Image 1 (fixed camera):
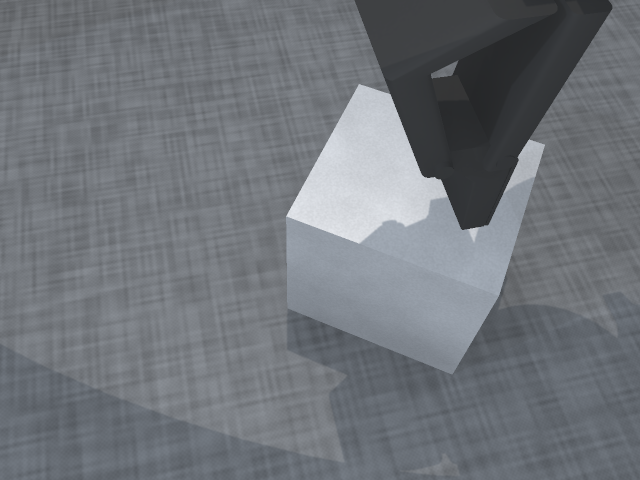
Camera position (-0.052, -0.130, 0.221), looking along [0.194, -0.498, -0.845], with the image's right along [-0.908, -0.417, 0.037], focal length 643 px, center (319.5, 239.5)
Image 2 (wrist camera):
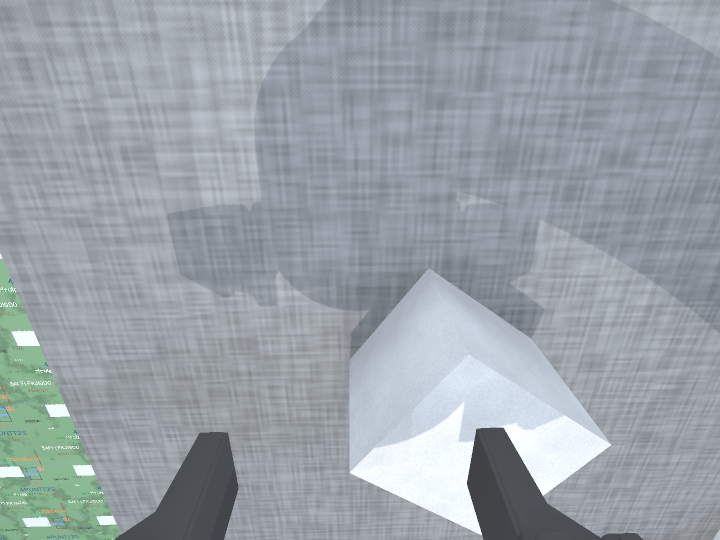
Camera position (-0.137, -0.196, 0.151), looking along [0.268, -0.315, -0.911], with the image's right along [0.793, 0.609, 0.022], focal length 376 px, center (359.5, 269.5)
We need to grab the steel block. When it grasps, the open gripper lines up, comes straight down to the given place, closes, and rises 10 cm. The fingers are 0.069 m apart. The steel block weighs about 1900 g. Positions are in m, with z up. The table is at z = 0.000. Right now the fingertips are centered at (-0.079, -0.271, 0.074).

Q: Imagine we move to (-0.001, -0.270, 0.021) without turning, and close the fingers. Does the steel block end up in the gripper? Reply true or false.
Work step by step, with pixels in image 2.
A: Open fingertips: (412, 429) and (557, 426)
Their height above the table: 0.021 m
Way in: a finger hits the steel block at (430, 495).
Answer: false

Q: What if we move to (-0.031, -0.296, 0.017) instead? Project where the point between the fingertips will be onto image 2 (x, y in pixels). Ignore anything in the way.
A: (401, 425)

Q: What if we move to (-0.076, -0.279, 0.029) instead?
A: (347, 376)

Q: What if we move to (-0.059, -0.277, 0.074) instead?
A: (394, 497)

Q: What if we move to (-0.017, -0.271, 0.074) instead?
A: (501, 535)

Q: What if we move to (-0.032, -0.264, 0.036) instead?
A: (455, 416)
